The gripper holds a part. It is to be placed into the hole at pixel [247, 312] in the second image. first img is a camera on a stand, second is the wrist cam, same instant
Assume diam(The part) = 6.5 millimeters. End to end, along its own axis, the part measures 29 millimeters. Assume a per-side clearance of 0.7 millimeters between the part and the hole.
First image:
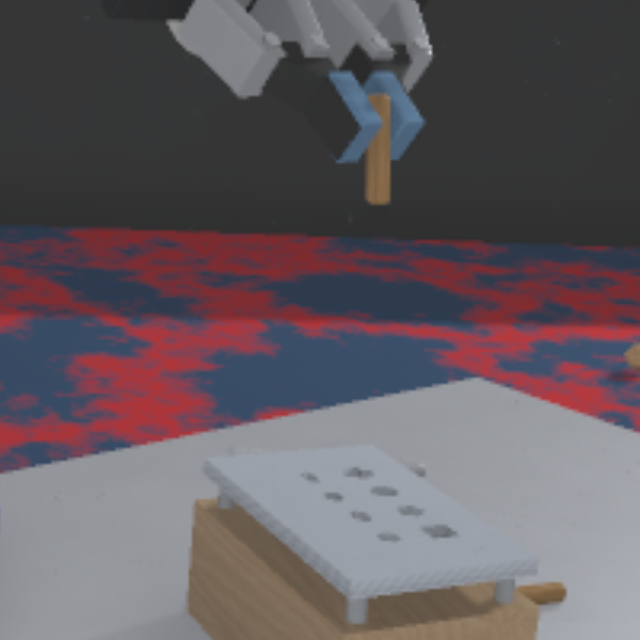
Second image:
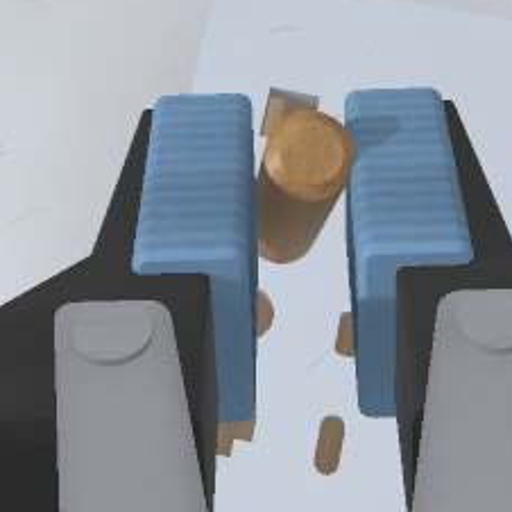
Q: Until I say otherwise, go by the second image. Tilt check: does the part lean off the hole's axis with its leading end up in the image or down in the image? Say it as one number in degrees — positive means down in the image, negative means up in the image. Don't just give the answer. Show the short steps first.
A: Leading end at [280, 228]
20 mm back along its center line: [300, 178]
If it were straight, that would be at [274, 166]
The difference has a component of 12.0 px down in the image
At about 12.94 px/mm, that's 12.0 / 12.94 = 0.9 mm
Its upper end leans asin(0.9 / 20) = 3° that way, so its leading end points up in the image
Final answer: -3

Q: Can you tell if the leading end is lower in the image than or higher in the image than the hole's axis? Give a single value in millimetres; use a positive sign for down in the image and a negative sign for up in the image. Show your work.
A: Leading end at [280, 228], hole at [247, 312]
Gap along the axis ≈ 80.0 mm
Pushed straight in, it lands at [292, 360]
Its miss has a component of 47.5 px down in the image
Scale that way ≈ 7.15 px/mm
Offset = 47.5 / 7.15 = 6.6 mm
Final answer: 6.6

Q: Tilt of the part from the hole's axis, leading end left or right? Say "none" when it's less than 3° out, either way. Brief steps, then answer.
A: Leading end at [280, 228]
20 mm back along its center line: [300, 178]
If it were straight, that would be at [274, 166]
The difference has a component of 25.9 px right
At about 13.14 px/mm, that's 25.9 / 13.14 = 2.0 mm
Its upper end leans asin(2.0 / 20) = 6° that way, so its leading end points left
Final answer: left
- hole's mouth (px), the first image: [384, 491]
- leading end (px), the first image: [378, 202]
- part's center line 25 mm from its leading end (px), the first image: [378, 108]
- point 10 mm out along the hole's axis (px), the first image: [387, 457]
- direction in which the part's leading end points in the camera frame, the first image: [0.00, 0.96, 0.29]
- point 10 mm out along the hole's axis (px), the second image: [244, 299]
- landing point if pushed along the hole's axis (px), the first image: [350, 487]
